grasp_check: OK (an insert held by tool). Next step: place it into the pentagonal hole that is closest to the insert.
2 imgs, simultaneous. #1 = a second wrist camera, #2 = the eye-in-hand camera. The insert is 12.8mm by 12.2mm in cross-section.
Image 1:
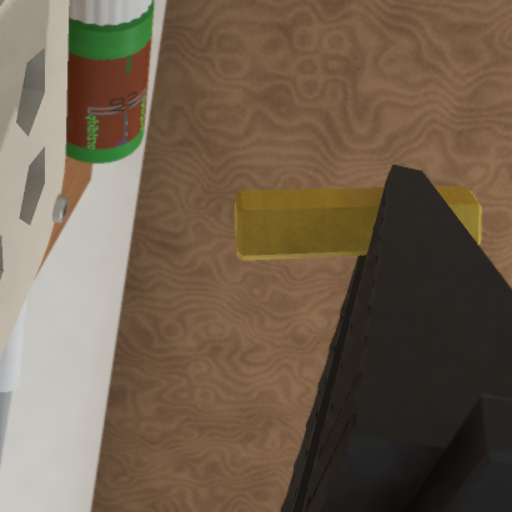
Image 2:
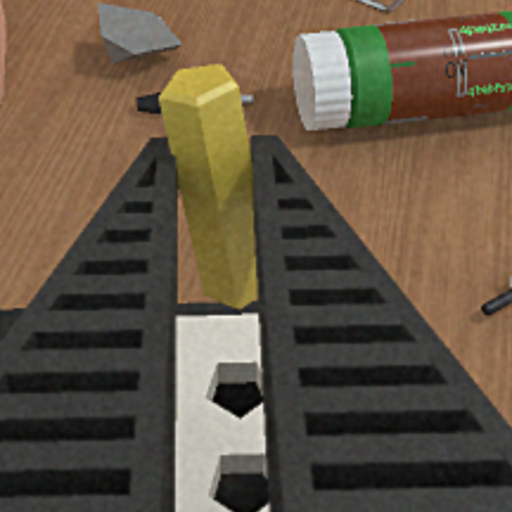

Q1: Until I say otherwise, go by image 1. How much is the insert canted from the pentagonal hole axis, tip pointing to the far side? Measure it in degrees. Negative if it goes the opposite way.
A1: -1
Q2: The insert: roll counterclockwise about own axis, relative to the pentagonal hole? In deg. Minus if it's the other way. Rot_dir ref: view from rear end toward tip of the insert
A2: -1
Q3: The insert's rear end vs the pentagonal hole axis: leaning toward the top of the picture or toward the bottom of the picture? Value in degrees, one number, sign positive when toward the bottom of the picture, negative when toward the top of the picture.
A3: -13
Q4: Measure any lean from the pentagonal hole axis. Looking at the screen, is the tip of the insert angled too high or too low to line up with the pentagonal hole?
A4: Too low
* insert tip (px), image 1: (236, 227)
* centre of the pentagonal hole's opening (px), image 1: (34, 187)
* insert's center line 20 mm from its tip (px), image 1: (347, 224)
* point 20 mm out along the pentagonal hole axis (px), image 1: (155, 211)
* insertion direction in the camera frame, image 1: [-0.96, -0.20, -0.20]
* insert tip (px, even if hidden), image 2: (239, 287)
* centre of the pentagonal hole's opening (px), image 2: (238, 387)
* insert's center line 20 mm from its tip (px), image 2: (222, 202)
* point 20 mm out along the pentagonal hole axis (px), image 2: (238, 331)
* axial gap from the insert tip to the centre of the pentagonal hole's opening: 34.1 mm
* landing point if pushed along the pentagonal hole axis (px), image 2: (238, 387)
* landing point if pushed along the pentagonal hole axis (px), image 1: (33, 188)
